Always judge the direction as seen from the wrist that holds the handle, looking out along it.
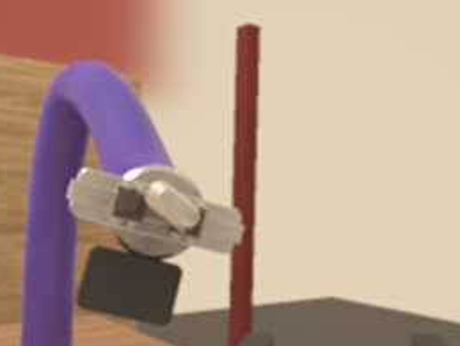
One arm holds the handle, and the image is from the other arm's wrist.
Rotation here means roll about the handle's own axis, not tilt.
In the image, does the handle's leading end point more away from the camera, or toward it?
Toward
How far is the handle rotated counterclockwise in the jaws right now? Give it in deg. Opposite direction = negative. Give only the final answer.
24.1
